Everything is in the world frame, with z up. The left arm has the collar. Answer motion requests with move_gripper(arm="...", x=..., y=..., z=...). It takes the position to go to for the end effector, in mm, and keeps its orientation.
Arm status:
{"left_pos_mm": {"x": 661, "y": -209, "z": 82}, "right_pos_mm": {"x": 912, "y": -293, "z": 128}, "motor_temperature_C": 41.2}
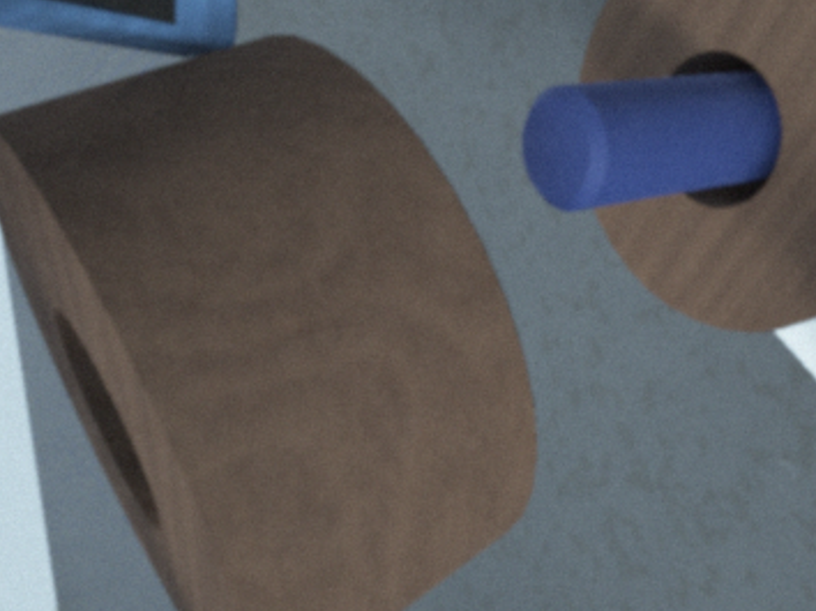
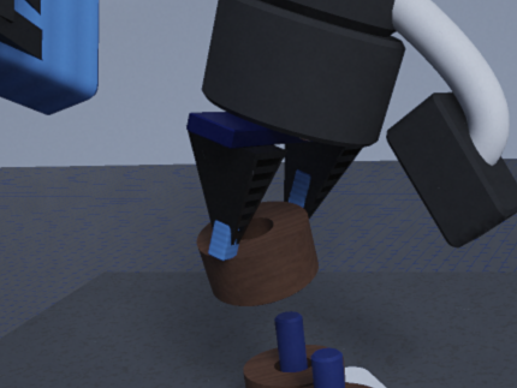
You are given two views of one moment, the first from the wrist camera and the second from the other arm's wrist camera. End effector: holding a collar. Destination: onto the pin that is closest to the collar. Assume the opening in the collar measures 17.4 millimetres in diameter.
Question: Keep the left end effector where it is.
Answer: move_gripper(arm="left", x=661, y=-209, z=82)
